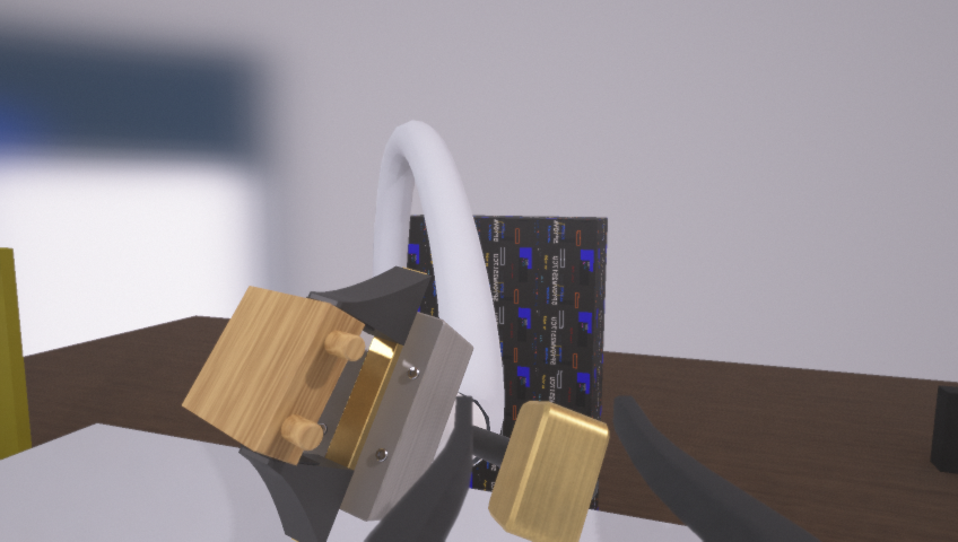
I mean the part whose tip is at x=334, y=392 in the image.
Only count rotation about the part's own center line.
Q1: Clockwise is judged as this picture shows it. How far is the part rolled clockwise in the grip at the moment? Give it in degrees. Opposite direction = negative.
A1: +4

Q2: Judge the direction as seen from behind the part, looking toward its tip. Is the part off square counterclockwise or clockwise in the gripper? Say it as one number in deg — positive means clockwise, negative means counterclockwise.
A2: -4
